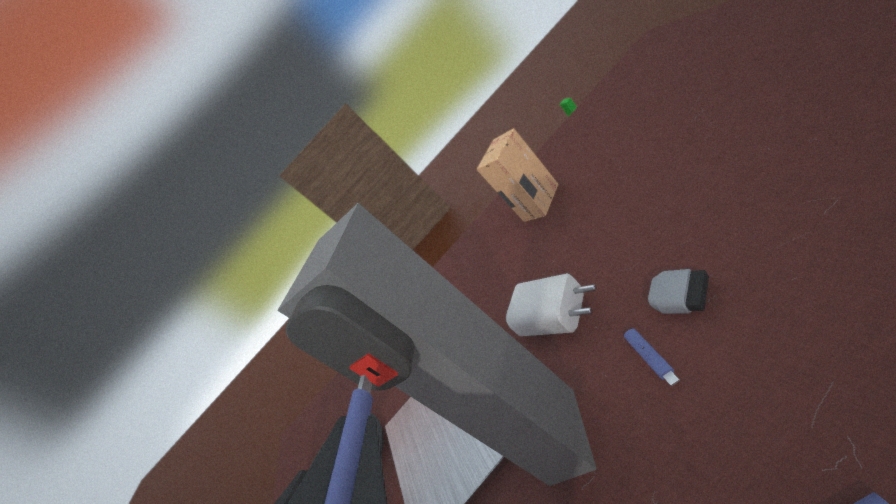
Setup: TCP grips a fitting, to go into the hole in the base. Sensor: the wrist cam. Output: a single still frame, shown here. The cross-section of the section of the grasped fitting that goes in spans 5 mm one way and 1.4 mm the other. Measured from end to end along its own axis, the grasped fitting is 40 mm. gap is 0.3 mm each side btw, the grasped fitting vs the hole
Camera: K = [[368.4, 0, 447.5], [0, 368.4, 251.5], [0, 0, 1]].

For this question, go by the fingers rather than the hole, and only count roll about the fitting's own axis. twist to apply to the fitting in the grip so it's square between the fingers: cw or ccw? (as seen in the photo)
cw
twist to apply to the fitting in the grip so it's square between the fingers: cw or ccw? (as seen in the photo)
cw
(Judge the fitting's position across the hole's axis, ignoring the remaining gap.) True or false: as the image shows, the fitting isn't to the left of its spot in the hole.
False
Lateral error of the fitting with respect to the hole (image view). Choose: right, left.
Left
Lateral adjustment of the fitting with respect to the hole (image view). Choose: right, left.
Right
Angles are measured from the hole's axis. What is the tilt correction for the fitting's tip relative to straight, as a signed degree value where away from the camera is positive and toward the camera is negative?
-2°
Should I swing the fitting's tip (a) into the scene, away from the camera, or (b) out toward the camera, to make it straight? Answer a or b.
b
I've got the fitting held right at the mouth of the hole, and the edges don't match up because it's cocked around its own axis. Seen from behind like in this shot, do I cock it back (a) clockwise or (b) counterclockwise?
b
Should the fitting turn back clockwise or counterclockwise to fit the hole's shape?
counterclockwise
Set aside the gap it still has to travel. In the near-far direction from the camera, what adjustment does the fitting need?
Move it farther from the camera.
